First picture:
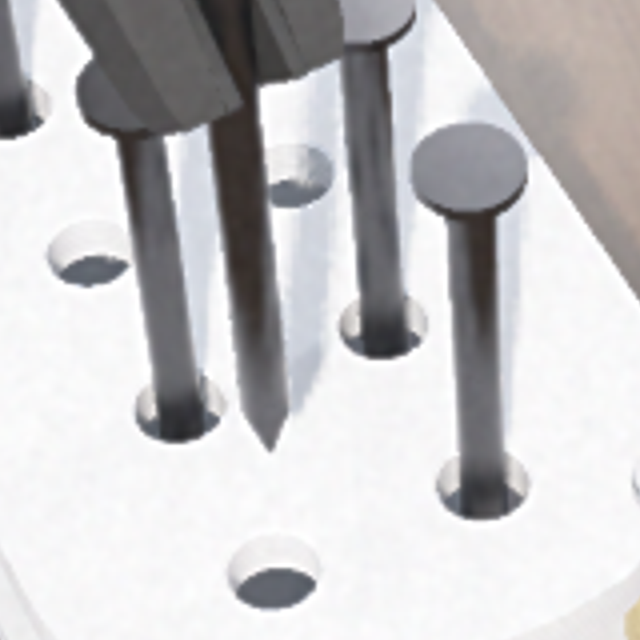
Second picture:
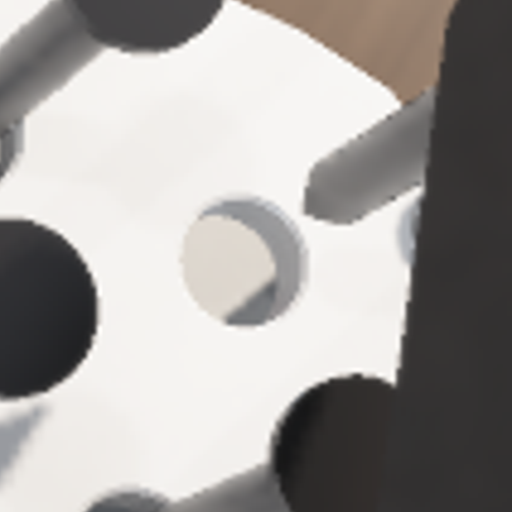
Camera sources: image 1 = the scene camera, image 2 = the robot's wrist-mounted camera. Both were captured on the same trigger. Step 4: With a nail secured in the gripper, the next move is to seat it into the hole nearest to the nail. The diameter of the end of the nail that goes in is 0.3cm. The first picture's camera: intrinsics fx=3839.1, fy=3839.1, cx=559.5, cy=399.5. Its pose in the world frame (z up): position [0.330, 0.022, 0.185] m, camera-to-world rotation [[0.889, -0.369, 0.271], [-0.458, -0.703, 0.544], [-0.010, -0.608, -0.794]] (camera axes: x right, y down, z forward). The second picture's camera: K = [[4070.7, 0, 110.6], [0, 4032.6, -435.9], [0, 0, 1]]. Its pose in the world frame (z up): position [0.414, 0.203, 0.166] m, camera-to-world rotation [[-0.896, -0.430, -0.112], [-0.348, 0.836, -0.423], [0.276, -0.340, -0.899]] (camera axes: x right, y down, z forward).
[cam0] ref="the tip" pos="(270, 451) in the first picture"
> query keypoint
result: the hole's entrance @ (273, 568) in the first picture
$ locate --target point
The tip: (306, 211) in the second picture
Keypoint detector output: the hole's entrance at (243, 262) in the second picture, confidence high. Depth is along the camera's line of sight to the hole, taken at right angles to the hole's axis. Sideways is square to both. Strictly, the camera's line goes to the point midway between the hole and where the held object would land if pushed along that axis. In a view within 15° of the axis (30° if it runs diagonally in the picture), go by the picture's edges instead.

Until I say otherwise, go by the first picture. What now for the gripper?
It's lined up and straight, so guide it straight in.
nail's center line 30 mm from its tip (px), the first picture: (232, 109)
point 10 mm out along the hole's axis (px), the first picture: (261, 471)
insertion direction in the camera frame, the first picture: [0.01, 0.61, 0.79]
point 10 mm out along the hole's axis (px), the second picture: (314, 219)
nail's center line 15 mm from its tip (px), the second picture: (427, 135)
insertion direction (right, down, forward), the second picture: [-0.28, 0.34, 0.90]
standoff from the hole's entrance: 11.2 mm
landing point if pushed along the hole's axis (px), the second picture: (226, 259)
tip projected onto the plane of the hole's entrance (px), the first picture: (283, 561)
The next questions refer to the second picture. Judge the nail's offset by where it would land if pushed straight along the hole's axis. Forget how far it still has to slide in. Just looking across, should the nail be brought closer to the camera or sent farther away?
farther away
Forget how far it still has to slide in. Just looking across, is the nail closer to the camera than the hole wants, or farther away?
closer
